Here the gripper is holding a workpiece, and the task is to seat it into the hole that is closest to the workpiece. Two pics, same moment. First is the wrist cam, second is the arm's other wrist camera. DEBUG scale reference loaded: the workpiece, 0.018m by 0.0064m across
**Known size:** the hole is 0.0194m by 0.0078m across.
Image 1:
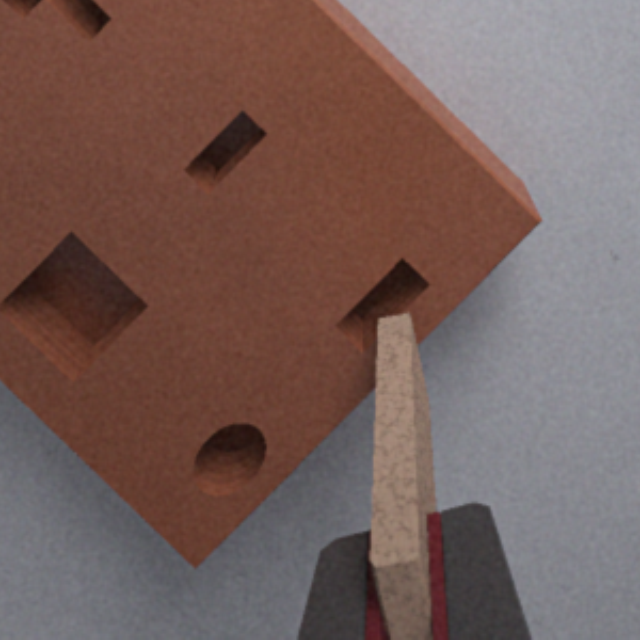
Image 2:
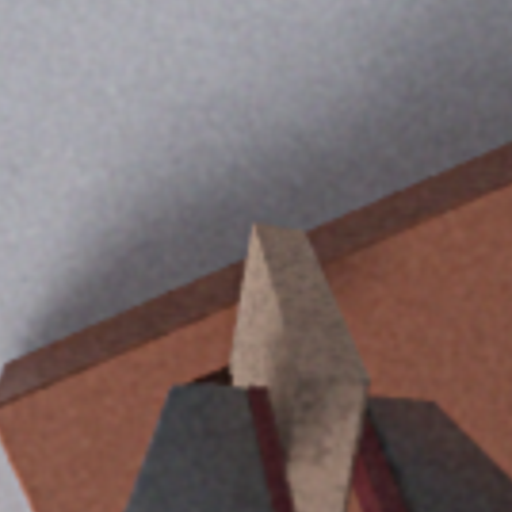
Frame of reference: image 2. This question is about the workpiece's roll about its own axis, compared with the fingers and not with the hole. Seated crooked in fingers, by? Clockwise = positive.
+5°
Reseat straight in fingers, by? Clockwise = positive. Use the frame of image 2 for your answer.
-5°
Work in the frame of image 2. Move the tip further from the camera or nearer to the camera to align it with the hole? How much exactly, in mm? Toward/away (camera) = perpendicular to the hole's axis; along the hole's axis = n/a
further, 11.1 mm
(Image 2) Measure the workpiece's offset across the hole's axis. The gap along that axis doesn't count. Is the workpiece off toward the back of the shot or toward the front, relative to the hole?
Toward the front
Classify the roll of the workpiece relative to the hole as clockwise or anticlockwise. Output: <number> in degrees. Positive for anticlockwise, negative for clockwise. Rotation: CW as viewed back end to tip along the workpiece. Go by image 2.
57
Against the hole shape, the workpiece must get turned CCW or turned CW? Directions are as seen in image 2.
CW
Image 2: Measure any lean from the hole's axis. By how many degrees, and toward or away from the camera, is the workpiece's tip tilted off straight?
2 degrees, toward the camera.
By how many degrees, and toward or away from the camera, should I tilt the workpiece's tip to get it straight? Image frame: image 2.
2 degrees, away from the camera.
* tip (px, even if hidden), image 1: [403, 358]
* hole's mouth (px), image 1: [382, 305]
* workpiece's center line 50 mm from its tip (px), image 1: [409, 611]
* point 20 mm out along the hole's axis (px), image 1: [385, 375]
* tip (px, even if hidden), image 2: [266, 294]
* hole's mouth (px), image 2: [266, 381]
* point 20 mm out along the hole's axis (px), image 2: [276, 441]
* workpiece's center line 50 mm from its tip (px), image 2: [314, 465]
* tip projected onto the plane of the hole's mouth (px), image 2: [266, 293]
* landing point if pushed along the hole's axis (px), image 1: [403, 357]
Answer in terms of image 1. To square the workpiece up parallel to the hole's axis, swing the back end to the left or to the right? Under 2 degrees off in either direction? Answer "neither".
right
